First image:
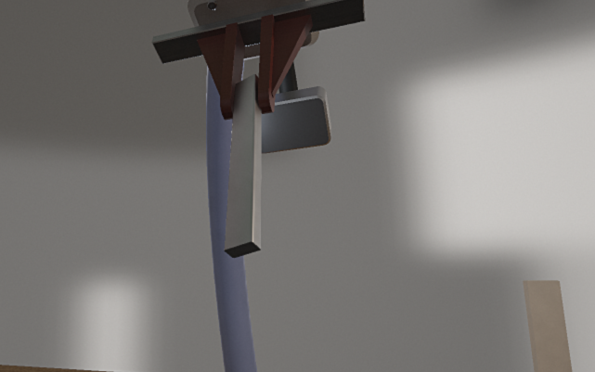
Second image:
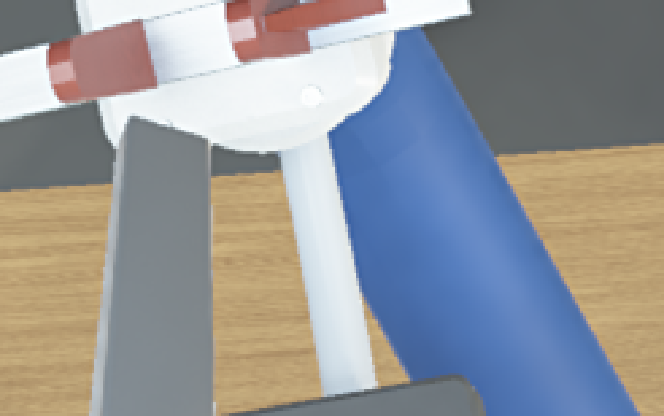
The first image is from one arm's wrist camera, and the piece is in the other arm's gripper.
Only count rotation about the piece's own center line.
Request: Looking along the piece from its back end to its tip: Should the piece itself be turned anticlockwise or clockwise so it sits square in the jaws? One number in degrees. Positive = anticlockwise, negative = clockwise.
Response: 18
